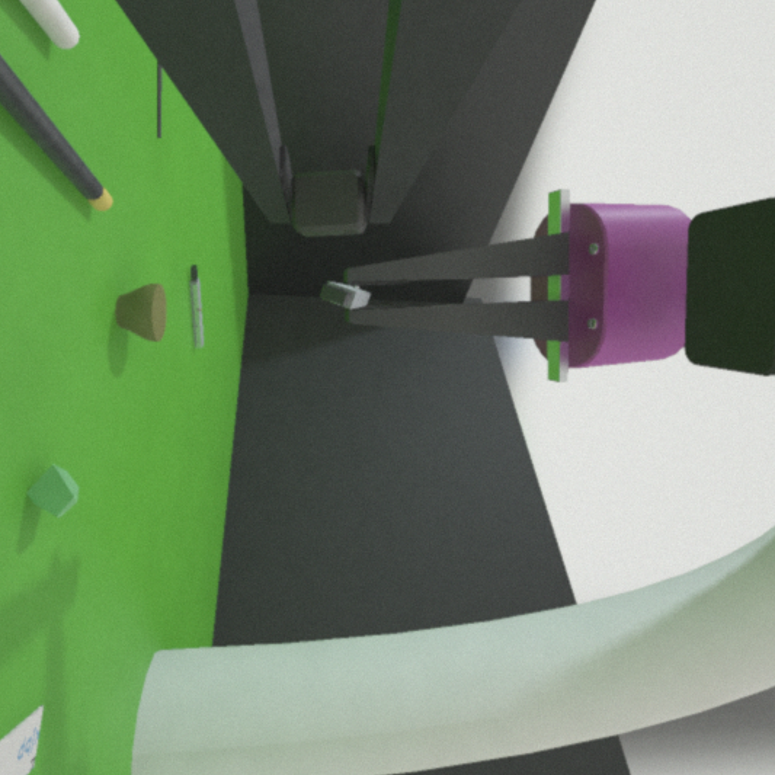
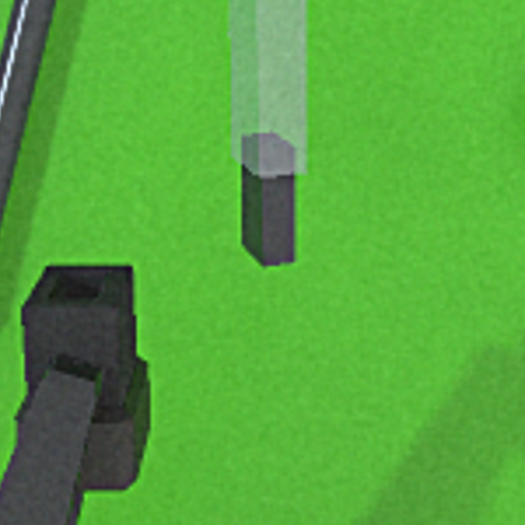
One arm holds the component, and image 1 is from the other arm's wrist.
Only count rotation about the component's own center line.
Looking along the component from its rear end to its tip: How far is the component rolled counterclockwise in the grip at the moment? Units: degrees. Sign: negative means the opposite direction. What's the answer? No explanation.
22
